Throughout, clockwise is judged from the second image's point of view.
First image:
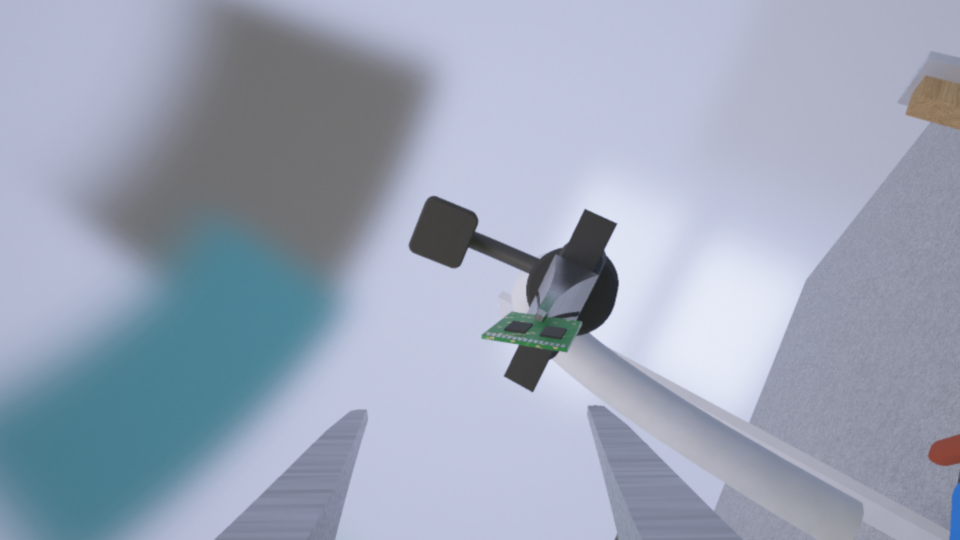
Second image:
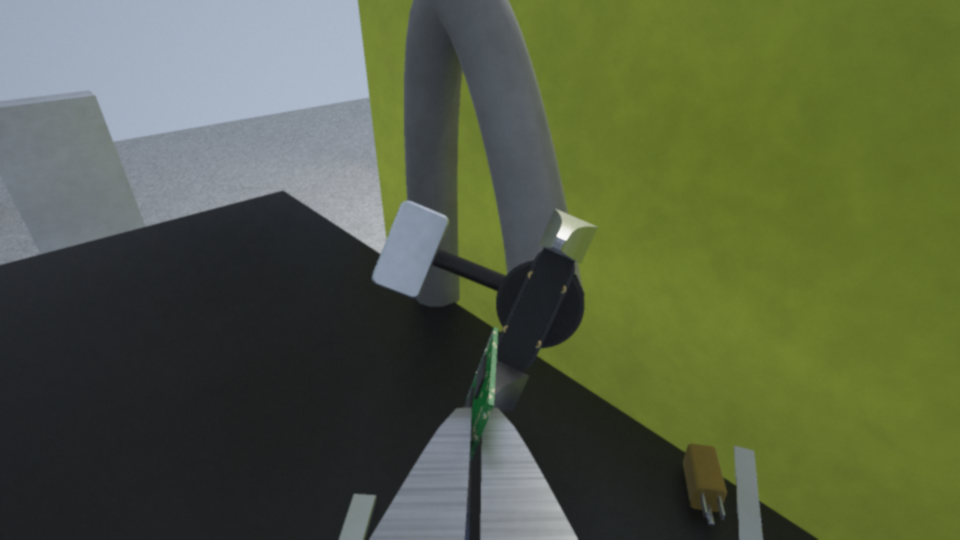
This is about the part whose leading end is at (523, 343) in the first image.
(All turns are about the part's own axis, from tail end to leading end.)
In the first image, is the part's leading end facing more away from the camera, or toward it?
Toward

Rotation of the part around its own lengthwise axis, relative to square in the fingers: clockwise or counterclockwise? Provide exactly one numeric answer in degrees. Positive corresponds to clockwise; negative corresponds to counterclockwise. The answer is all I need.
19.8
